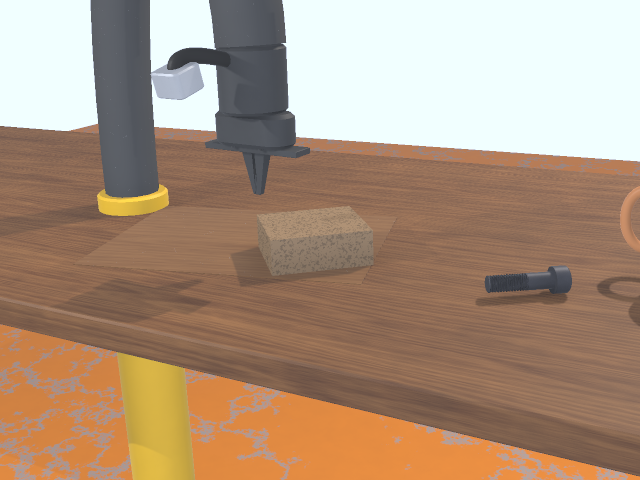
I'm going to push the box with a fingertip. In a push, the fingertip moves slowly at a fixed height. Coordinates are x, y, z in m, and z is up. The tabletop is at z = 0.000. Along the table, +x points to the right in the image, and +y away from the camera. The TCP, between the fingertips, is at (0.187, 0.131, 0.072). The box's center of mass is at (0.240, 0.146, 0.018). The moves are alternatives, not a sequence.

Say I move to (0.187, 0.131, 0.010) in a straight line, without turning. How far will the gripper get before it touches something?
About 0.036 m

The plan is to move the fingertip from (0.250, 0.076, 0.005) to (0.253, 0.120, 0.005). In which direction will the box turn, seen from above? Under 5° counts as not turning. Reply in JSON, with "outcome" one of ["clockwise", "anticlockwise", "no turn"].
{"outcome": "anticlockwise"}

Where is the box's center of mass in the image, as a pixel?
(313, 238)

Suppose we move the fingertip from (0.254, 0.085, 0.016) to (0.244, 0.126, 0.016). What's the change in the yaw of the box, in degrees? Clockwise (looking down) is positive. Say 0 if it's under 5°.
0

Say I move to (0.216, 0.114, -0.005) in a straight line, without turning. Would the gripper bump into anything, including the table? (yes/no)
yes

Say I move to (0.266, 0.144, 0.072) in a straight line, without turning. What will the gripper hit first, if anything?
Nothing

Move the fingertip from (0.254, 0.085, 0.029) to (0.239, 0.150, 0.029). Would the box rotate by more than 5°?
No.

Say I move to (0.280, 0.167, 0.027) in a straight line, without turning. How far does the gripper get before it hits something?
About 0.086 m
